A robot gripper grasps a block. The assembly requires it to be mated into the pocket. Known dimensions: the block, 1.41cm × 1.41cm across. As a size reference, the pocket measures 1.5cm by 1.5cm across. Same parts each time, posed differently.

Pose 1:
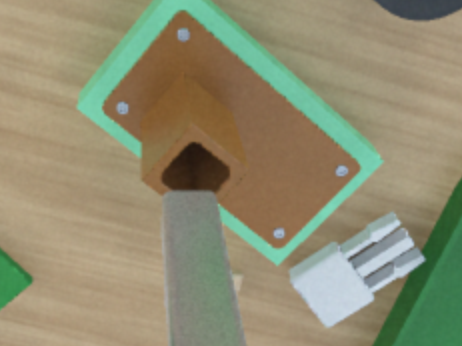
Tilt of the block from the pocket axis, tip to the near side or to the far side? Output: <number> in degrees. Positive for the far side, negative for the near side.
0
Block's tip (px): x=188, y=216
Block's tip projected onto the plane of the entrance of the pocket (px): x=185, y=189

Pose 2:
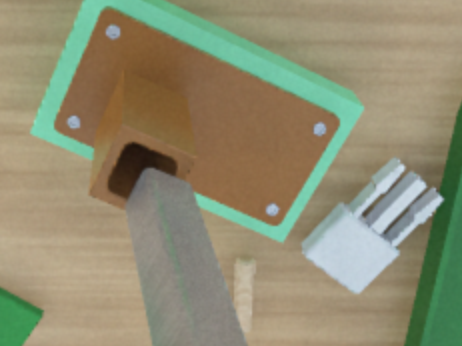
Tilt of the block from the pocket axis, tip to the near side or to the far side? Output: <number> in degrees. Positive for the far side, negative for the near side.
-5
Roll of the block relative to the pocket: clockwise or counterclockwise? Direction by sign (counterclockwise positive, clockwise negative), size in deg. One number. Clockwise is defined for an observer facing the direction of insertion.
-1
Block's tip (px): x=158, y=198
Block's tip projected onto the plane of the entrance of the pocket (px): x=157, y=191

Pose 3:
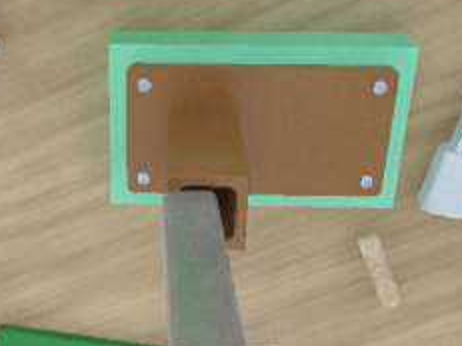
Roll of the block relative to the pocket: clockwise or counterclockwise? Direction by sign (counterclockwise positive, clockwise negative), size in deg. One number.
0
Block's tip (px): x=188, y=216
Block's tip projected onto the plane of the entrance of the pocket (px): x=188, y=213

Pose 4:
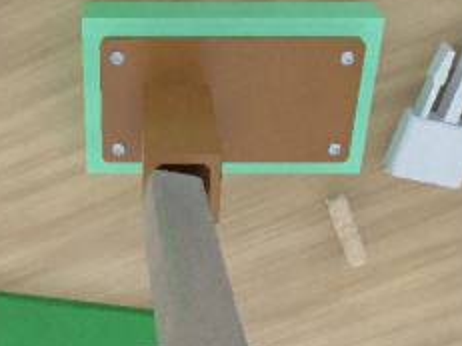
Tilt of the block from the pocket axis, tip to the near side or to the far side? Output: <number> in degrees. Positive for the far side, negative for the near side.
0
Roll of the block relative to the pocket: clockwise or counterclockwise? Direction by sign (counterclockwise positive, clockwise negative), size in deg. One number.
-12
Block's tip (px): x=171, y=197
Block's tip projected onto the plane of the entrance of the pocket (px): x=169, y=176

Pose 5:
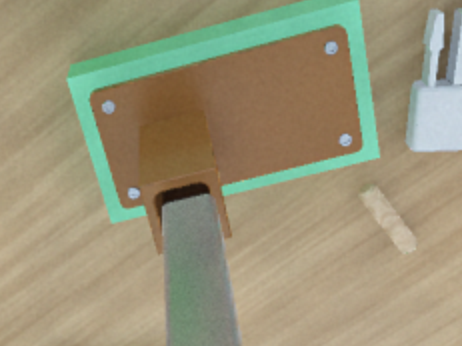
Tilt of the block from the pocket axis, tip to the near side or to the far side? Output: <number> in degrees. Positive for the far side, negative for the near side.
1
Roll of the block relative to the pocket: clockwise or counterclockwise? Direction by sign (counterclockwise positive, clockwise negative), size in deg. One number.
-1
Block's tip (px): x=192, y=222
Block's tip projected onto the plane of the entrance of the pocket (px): x=190, y=207

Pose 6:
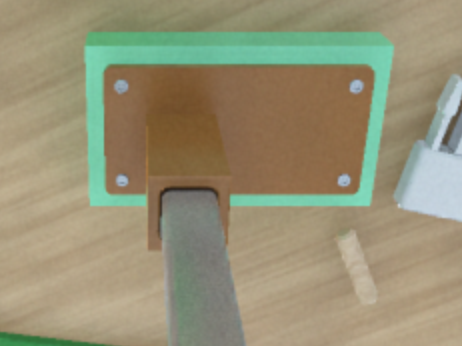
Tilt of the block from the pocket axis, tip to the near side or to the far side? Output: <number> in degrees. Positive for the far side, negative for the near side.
0
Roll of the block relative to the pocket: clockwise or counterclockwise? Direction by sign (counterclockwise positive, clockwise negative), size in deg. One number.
0
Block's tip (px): x=188, y=216
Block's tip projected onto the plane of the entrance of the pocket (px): x=188, y=215
